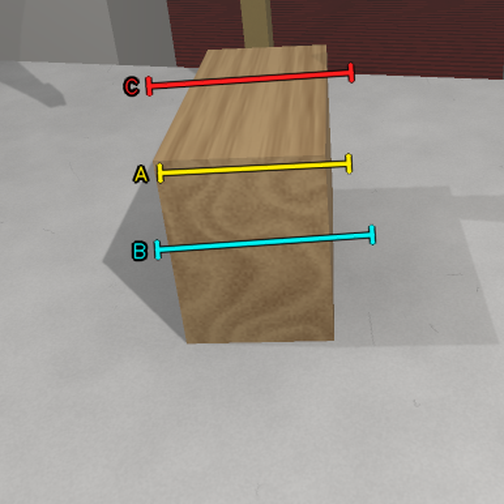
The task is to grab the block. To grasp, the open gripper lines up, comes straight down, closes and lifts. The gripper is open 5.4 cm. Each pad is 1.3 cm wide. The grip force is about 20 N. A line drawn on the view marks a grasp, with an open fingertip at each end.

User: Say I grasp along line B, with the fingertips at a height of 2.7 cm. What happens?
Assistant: It's held firmly, and lifts cleanly.
